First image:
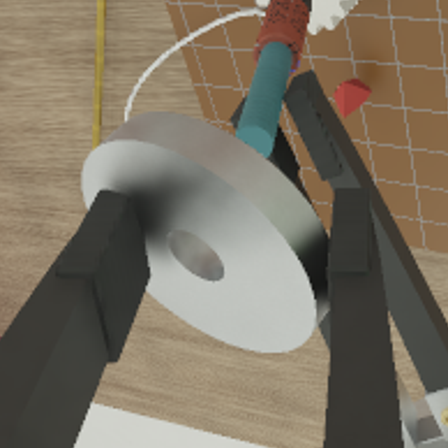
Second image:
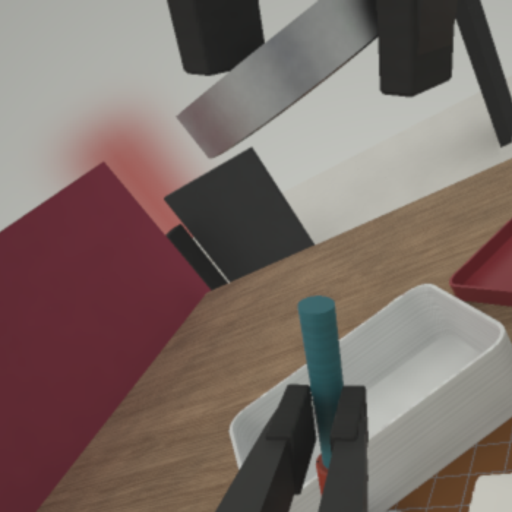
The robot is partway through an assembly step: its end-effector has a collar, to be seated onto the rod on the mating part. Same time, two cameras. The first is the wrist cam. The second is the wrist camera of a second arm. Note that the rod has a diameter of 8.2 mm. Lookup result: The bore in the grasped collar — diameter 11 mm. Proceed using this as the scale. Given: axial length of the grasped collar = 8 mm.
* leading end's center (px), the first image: (222, 225)
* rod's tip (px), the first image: (253, 144)
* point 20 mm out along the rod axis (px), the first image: (240, 192)
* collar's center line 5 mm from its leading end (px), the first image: (205, 245)
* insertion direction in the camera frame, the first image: [0.02, -0.58, 0.81]
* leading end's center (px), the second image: (307, 81)
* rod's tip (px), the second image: (316, 304)
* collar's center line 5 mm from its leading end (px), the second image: (289, 50)
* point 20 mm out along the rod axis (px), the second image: (303, 212)
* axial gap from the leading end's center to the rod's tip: 41 mm
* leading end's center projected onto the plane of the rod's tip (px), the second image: (331, 293)
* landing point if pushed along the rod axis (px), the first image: (253, 118)

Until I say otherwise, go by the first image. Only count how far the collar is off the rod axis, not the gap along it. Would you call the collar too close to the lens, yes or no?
Yes

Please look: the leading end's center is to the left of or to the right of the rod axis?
left

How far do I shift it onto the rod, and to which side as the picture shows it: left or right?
1 mm to the right

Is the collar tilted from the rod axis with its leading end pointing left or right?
right

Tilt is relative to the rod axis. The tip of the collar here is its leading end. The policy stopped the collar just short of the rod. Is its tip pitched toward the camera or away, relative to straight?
Its tip is pitched toward the camera.

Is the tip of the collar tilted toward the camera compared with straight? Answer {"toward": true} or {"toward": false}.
{"toward": true}
